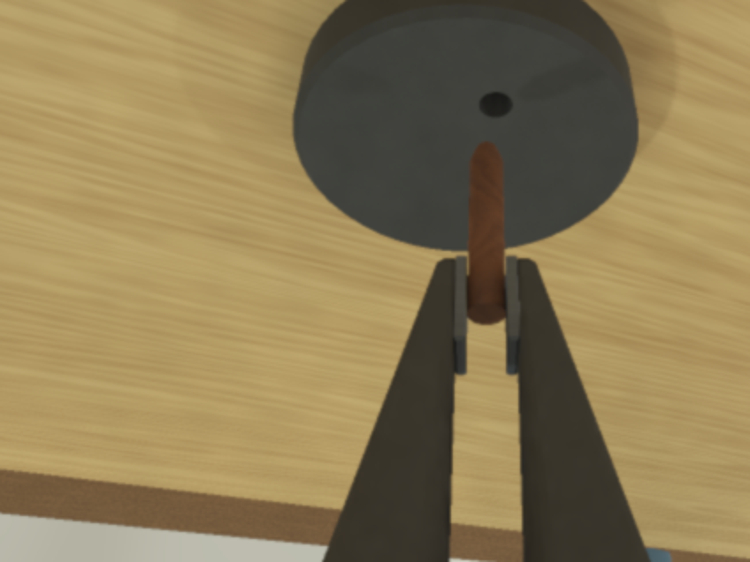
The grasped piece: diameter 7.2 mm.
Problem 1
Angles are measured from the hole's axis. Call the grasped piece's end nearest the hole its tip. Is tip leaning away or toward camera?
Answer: away

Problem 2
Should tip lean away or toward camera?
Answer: toward
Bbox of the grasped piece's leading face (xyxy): [476, 141, 496, 156]

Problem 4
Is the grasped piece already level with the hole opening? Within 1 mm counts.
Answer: No
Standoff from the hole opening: 0.0131 m
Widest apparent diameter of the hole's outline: 34 px
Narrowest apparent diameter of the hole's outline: 25 px
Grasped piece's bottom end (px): [486, 149]
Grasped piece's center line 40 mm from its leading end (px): [486, 295]
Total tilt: 4 degrees
